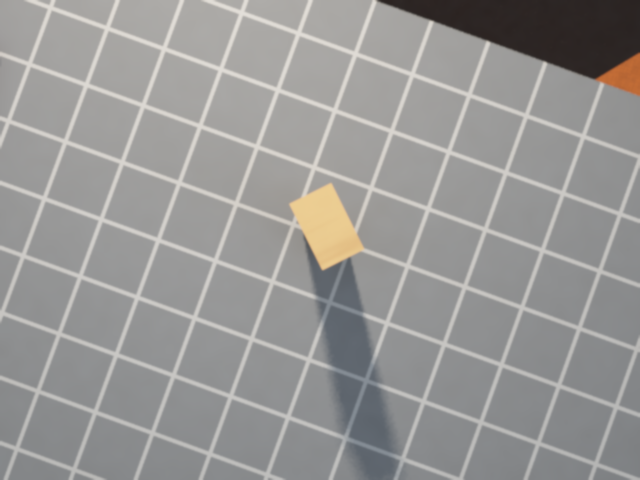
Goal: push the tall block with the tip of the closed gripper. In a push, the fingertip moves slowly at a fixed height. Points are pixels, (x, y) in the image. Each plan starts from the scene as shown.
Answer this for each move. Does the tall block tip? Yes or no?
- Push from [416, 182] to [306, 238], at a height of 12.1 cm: Yes
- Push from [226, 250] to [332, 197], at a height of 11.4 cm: Yes
